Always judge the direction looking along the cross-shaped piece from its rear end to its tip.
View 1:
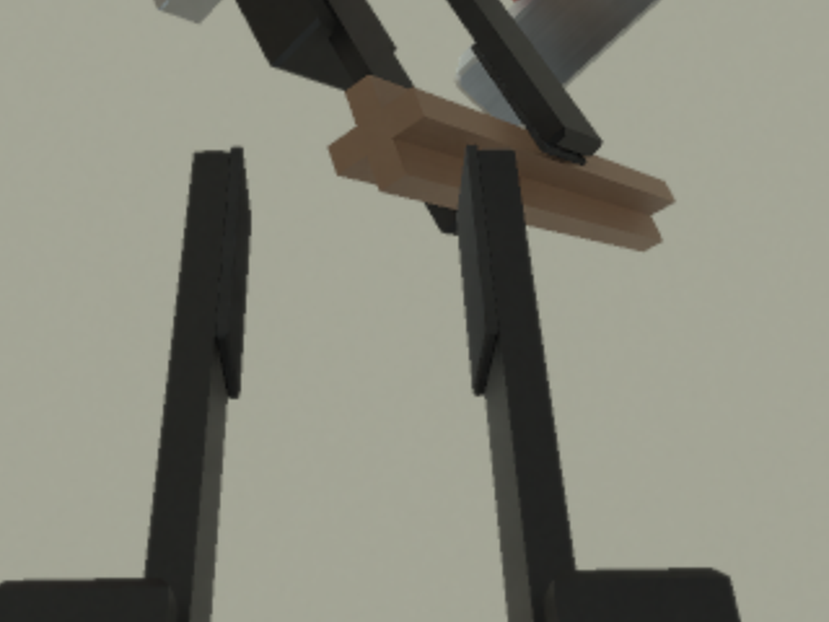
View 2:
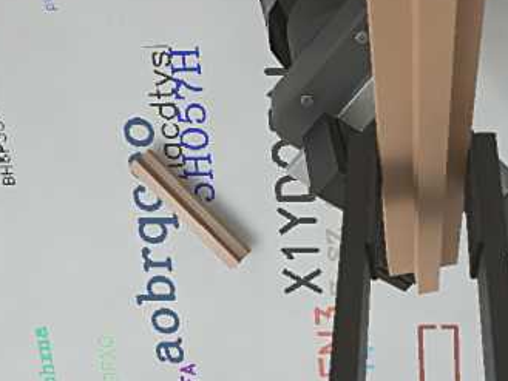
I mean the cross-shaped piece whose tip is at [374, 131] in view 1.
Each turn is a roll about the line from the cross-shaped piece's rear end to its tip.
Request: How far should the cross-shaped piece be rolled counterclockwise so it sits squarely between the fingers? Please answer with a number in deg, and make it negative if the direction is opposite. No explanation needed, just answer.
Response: -10

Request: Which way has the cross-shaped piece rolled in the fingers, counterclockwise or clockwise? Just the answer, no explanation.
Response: Counterclockwise
